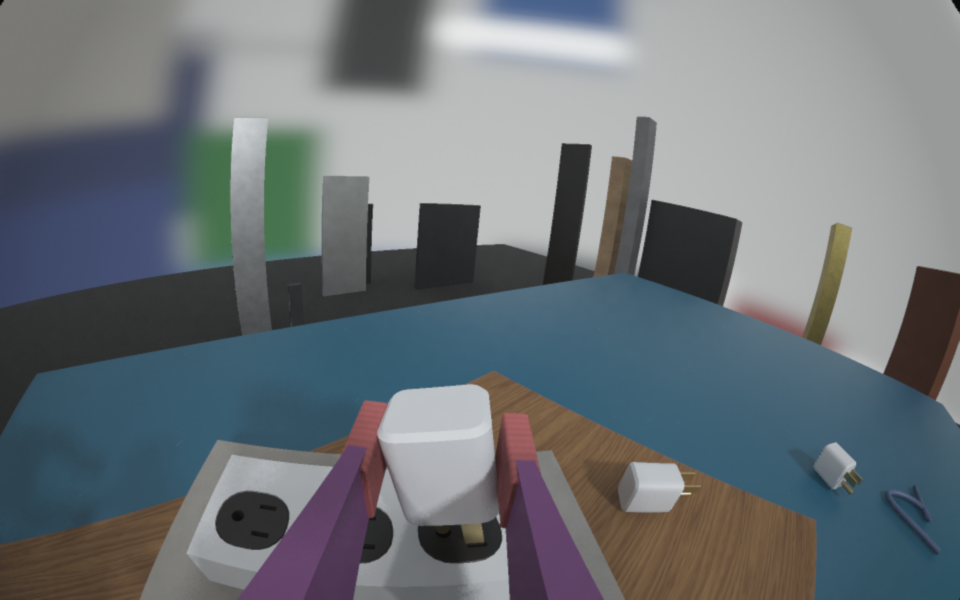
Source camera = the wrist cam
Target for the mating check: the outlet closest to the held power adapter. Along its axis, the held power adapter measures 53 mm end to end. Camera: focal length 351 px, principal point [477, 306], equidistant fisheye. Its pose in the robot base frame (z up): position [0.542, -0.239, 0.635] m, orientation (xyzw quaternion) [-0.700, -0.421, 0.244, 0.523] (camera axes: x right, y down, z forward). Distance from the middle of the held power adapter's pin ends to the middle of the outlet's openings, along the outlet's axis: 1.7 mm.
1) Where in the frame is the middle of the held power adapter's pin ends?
[459, 528]
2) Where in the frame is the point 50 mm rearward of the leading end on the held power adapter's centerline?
[436, 415]
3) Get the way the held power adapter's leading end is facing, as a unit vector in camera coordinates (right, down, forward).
[0.10, 0.96, 0.28]
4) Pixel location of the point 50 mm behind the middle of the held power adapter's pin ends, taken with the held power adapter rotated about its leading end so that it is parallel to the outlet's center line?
[473, 422]
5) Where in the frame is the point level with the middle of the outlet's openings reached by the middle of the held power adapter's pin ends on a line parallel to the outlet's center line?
[459, 531]
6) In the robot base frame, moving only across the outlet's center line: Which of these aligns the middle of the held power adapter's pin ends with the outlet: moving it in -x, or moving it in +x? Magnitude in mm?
+x, 0.1 mm
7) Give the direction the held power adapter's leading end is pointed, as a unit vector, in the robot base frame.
[0.15, 0.14, -0.98]
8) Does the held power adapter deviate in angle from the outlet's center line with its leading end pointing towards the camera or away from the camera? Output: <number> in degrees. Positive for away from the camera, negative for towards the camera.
-3
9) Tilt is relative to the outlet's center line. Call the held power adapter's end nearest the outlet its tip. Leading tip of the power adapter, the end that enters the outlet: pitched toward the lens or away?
Toward the lens
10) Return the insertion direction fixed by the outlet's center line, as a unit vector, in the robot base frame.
[0.00, 0.00, -1.00]
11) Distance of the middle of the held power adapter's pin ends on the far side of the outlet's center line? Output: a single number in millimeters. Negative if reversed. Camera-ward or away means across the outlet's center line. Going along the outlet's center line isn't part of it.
0.0
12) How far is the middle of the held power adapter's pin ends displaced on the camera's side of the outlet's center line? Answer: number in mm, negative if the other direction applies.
0.0
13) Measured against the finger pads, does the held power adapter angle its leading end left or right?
Right
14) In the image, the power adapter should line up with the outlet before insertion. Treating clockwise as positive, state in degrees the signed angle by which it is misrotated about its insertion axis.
+8°
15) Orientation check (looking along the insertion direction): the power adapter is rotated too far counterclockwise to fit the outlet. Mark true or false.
False
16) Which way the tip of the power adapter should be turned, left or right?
It should be turned to the left.
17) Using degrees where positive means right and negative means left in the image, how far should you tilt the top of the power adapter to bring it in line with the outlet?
12°
